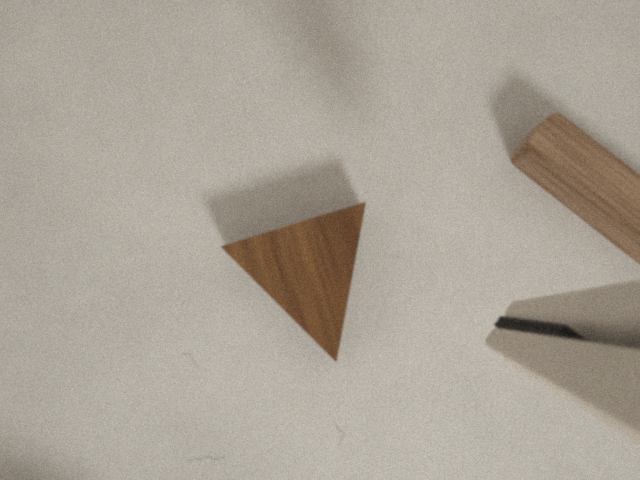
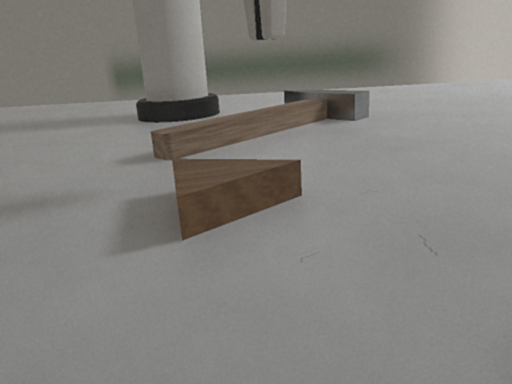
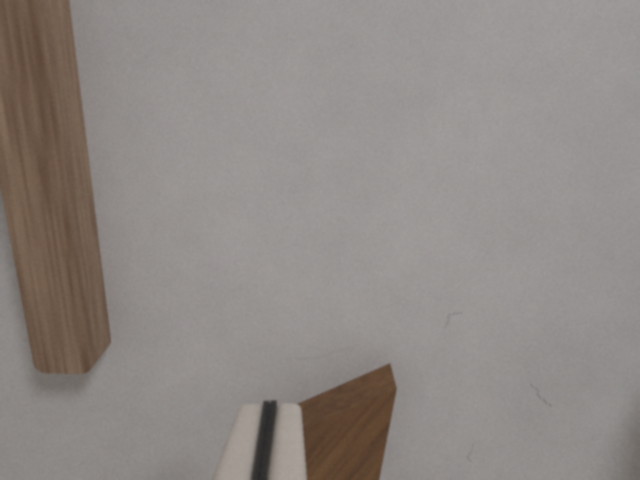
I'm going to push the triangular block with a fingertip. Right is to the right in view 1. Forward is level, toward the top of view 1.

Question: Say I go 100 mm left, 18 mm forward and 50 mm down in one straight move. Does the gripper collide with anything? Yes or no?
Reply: No
